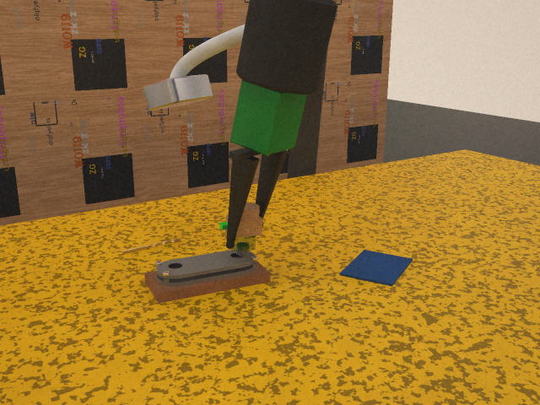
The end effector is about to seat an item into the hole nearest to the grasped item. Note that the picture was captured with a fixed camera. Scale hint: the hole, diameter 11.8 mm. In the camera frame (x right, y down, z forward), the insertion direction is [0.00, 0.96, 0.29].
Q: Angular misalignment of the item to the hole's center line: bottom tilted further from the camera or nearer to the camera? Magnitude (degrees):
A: 1° nearer
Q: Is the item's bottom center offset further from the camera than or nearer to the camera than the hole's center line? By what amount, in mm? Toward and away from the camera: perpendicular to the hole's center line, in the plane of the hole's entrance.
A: Hard to tell from this view: somewhere between 8 mm nearer and 3 mm further. A closer look or another angle would help.
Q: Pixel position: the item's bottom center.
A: [242, 254]
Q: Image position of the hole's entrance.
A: [237, 255]
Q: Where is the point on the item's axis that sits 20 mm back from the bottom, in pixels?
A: [243, 234]
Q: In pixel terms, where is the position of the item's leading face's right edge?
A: [248, 254]
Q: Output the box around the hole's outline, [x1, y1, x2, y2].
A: [230, 253, 243, 257]
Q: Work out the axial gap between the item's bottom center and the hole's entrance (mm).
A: 1
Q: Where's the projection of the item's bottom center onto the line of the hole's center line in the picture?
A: [237, 254]
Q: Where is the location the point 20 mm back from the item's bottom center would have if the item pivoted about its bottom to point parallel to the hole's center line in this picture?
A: [242, 234]
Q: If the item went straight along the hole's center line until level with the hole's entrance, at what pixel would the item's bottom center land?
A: [242, 255]
